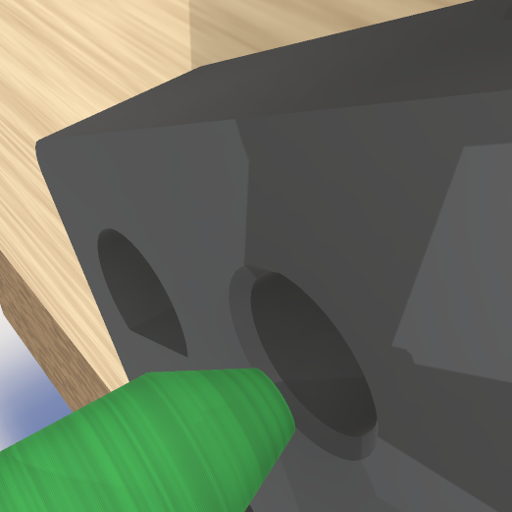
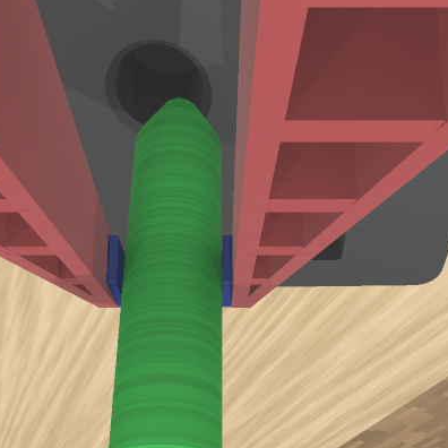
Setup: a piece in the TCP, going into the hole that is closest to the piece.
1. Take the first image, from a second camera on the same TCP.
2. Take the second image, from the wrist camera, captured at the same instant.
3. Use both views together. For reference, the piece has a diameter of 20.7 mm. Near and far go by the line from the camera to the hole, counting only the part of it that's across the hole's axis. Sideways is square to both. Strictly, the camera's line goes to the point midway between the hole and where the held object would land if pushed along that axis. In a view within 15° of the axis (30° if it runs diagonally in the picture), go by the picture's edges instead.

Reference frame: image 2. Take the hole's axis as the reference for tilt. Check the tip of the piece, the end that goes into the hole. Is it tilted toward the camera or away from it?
Toward the camera
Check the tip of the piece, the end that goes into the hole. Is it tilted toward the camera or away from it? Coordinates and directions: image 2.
Toward the camera
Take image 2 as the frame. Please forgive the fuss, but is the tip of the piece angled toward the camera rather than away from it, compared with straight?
Yes
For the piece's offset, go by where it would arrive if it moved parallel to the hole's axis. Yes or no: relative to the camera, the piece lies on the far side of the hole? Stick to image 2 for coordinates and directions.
Yes
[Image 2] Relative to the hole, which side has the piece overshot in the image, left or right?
Right
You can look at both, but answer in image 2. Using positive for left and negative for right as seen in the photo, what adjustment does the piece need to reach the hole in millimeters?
+6 mm
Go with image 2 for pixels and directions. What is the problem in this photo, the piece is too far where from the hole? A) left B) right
B
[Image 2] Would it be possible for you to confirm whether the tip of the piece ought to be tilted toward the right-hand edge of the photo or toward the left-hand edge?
It ought to be tilted toward the right-hand edge.
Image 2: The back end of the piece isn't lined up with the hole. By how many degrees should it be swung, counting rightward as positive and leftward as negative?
-3.2°
